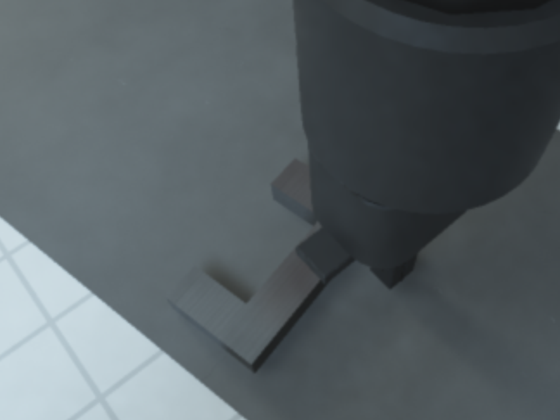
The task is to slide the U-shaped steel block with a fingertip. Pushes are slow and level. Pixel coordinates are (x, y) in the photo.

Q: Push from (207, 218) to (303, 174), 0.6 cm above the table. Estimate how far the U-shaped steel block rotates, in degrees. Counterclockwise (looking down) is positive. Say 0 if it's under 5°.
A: -23
